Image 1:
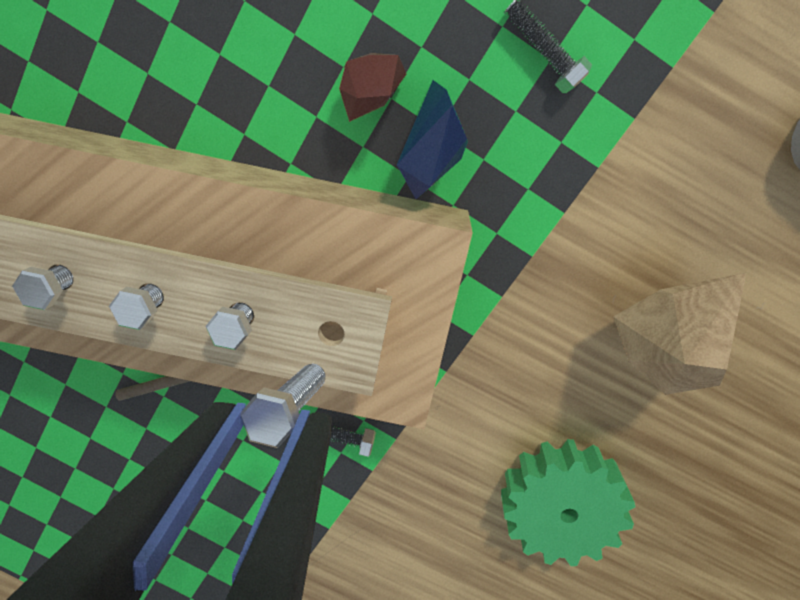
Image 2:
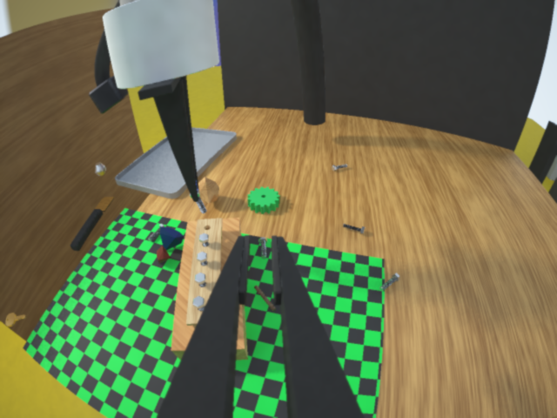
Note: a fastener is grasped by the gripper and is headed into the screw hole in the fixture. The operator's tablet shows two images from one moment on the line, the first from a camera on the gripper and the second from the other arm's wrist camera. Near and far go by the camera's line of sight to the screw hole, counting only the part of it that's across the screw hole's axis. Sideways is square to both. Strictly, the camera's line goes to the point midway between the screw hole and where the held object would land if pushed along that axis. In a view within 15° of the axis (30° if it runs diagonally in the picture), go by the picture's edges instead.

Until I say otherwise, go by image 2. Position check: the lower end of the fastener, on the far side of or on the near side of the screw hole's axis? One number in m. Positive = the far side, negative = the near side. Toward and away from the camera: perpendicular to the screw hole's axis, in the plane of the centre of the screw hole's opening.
0.0000
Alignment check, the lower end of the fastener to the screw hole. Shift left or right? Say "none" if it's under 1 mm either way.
none
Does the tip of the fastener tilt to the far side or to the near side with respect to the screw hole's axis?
Far side
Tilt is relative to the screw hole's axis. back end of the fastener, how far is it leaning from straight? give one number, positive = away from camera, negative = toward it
-4°
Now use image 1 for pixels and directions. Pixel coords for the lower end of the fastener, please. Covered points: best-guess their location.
(313, 375)
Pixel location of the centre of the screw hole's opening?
(331, 333)
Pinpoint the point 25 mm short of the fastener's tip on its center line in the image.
(273, 414)
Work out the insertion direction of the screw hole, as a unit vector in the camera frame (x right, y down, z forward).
[0.07, -0.34, 0.94]
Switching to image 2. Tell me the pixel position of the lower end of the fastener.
(204, 211)
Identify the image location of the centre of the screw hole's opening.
(207, 227)
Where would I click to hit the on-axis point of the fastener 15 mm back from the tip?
(199, 201)
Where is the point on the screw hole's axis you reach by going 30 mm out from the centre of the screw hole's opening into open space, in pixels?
(202, 206)
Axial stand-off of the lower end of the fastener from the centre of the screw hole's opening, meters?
0.0228 m
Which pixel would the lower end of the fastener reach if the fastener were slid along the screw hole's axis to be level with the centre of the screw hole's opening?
(207, 227)
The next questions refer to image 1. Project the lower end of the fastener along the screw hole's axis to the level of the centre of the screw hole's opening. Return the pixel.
(331, 335)
